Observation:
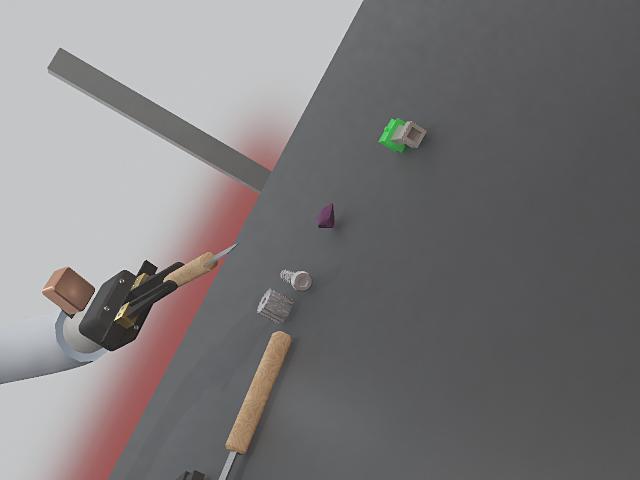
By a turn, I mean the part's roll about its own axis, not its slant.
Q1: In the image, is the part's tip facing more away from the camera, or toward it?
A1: Toward
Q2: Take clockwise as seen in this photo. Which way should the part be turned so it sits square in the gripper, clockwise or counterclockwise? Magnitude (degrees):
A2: Counterclockwise, 19 deg
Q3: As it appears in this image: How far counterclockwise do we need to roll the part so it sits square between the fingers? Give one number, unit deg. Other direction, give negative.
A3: 19
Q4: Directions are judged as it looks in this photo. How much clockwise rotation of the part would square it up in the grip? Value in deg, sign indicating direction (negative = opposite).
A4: -19
